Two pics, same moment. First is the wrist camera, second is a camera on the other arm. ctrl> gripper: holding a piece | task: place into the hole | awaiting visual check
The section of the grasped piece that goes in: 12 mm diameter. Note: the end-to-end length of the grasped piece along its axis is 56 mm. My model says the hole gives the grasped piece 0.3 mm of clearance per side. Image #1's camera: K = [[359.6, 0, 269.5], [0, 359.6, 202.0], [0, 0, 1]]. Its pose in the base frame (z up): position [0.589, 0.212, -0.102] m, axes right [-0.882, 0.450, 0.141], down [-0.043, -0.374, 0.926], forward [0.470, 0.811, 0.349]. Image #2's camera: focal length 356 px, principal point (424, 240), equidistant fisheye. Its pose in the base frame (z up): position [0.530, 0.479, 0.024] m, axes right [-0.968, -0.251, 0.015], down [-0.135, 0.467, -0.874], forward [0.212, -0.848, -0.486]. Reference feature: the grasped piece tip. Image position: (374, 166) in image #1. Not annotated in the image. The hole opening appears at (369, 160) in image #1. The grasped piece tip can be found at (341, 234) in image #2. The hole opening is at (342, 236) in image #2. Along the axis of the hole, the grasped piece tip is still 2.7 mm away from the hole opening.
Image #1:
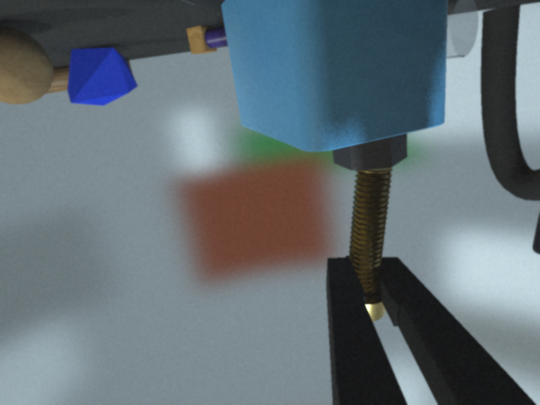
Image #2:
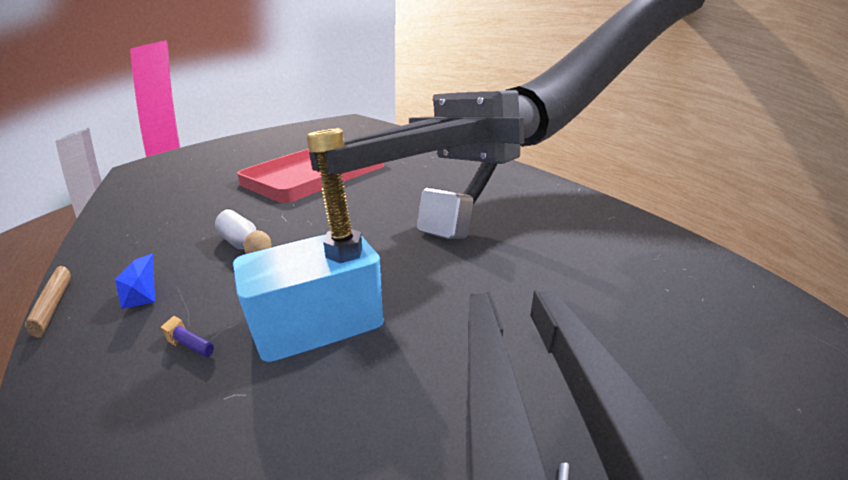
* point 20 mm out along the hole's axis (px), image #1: (372, 216)
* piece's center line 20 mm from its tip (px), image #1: (368, 222)
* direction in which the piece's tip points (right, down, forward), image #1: [-0.01, -0.93, -0.36]
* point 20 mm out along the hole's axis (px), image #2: (338, 203)
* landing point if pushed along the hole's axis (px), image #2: (342, 238)
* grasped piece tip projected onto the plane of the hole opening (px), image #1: (373, 158)
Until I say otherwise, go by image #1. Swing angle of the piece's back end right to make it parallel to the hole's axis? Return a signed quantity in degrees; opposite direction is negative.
8
